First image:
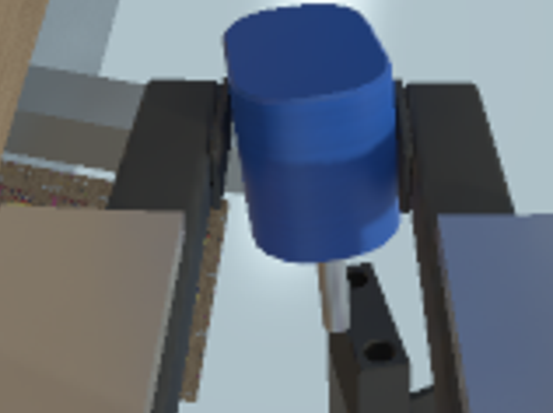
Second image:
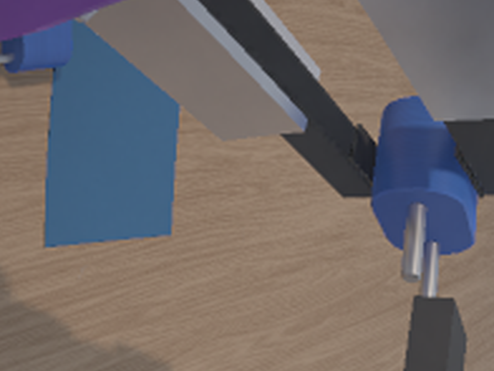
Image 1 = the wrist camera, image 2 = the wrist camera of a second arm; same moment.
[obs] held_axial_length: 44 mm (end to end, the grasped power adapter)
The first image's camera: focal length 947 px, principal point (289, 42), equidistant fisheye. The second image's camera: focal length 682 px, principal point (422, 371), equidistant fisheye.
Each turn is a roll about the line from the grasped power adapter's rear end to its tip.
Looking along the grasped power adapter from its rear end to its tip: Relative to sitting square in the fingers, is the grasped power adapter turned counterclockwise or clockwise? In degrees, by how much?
Counterclockwise, 9.2°

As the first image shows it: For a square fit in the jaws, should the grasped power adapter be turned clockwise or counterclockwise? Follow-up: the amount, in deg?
Clockwise, 9.2°
